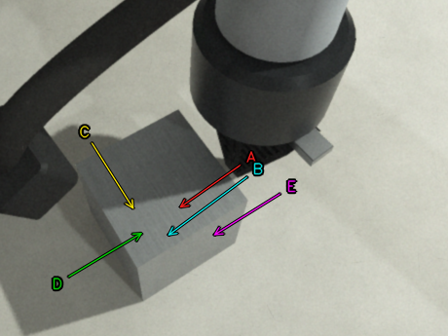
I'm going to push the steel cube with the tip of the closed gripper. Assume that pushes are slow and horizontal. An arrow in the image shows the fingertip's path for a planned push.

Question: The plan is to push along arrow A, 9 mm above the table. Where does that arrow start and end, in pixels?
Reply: From (240, 165) to (180, 206)

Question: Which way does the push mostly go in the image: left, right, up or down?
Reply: left

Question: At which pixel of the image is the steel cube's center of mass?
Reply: (160, 206)

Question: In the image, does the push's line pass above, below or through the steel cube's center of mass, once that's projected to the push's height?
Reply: Through it

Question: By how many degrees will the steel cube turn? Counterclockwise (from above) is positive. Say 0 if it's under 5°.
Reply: 0
